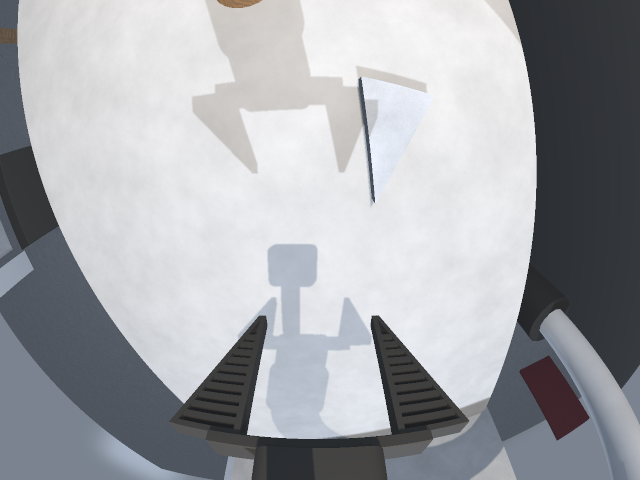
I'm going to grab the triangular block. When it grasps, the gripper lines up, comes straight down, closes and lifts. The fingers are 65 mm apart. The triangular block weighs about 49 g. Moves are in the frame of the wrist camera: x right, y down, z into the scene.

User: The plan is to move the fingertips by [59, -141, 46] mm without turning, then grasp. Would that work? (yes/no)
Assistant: yes

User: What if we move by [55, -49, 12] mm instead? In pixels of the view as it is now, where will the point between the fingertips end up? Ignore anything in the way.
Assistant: [402, 242]

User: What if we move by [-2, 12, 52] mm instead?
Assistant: [317, 316]

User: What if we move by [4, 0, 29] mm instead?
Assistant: [325, 309]

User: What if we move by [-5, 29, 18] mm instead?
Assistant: [311, 351]

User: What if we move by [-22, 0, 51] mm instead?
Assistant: [292, 302]

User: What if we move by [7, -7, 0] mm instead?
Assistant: [331, 311]

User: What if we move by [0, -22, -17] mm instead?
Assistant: [318, 292]

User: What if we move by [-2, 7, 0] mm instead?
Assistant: [315, 332]
